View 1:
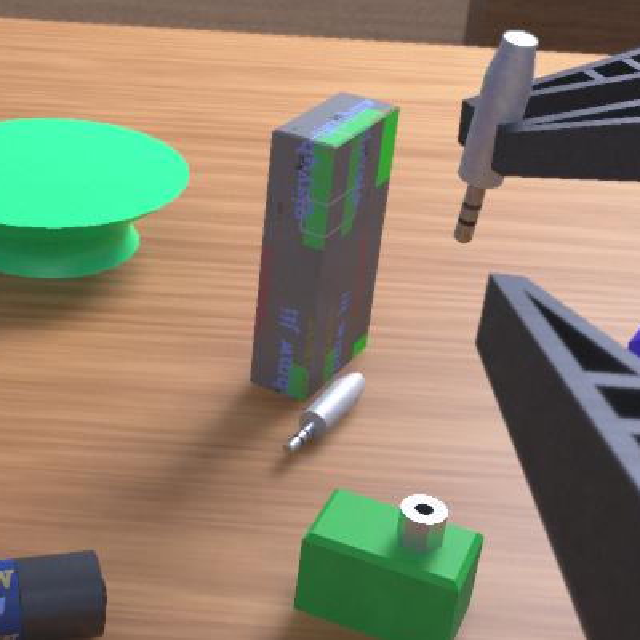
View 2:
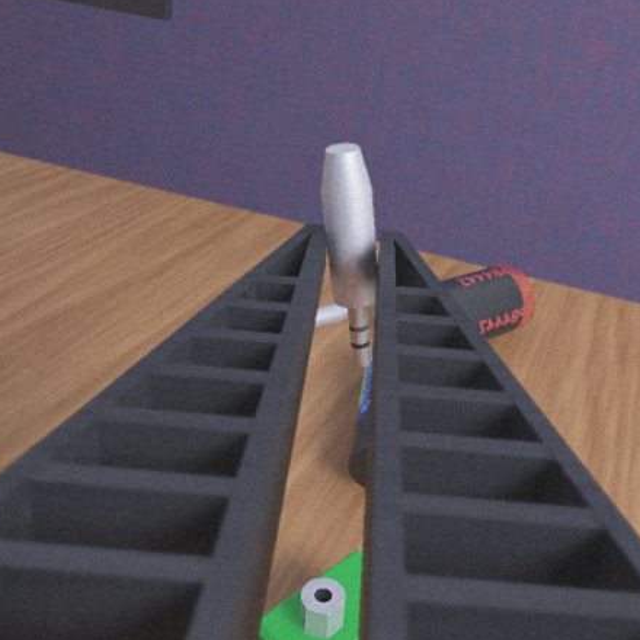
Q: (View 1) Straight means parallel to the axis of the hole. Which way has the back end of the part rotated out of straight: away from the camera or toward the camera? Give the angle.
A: Toward the camera, 7°
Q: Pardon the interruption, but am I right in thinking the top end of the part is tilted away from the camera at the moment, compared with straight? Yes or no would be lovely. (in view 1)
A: No
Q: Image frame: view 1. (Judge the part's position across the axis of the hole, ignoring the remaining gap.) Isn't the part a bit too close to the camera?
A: No
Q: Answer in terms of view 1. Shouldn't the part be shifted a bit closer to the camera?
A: Yes
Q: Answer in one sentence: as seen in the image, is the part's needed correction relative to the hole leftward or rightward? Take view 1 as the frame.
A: Its needed correction is rightward.
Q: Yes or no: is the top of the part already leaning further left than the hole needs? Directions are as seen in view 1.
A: no
